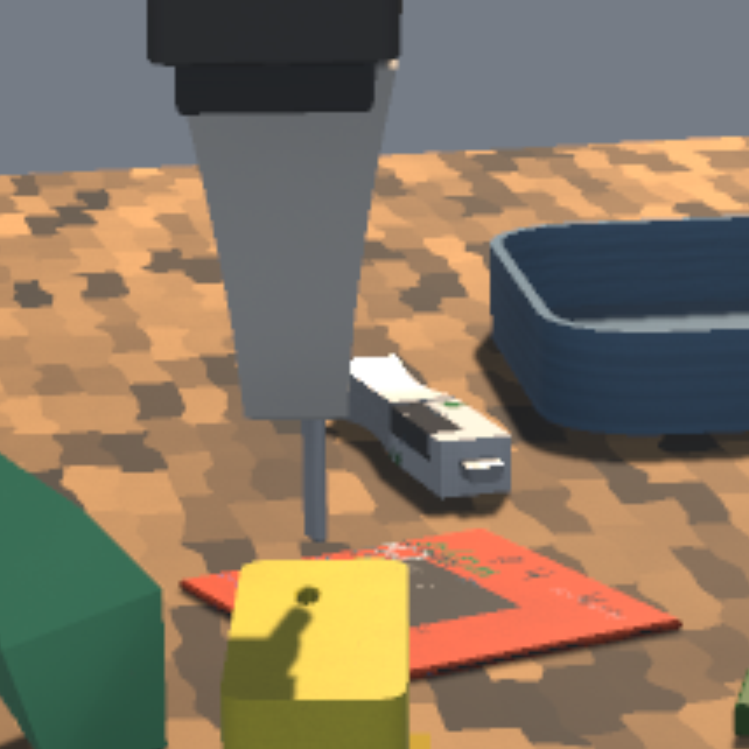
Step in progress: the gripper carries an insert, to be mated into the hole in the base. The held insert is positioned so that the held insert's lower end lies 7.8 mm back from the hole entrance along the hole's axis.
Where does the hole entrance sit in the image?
(307, 595)
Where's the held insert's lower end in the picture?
(315, 537)
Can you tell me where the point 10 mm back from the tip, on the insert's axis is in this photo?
(314, 465)
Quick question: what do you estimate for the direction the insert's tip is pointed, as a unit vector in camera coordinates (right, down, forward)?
[0.03, 0.98, 0.22]
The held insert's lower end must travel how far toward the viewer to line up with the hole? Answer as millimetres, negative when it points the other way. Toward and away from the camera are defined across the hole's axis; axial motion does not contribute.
1.2
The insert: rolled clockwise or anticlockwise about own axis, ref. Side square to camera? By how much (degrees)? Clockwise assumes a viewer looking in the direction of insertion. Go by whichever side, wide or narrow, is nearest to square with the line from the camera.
Can't tell exactly from this view: somewhere between 5° anticlockwise and 36° anticlockwise. I'd look again from closer, or from another side.
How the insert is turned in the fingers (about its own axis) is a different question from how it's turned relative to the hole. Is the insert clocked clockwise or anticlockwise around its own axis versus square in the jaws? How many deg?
Can't tell exactly from this view: somewhere between 1° anticlockwise and 31° anticlockwise. A closer look or another angle would help.
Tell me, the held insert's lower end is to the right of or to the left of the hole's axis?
right
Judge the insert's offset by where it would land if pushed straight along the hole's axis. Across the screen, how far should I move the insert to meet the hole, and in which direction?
1.3 mm to the left
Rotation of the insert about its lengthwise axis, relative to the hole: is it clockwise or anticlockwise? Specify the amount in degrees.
Hard to tell from this view: somewhere between 9° anticlockwise and 40° anticlockwise. A closer look or another angle would help.
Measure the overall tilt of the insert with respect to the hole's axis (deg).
4
